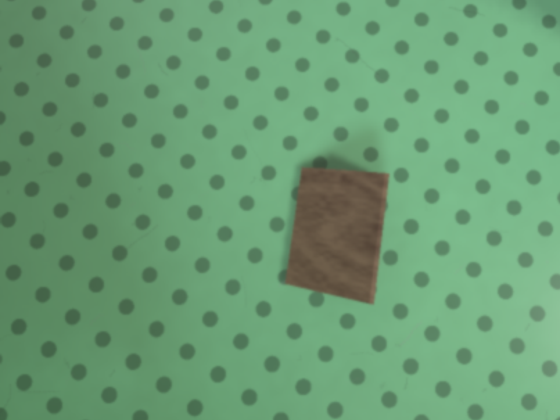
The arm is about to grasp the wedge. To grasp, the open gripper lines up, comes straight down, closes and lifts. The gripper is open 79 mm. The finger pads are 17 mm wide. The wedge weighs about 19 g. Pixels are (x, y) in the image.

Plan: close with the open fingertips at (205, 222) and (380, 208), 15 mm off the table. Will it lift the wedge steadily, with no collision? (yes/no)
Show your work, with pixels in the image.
Way in: a finger hits the wedge at (383, 188).
Answer: no
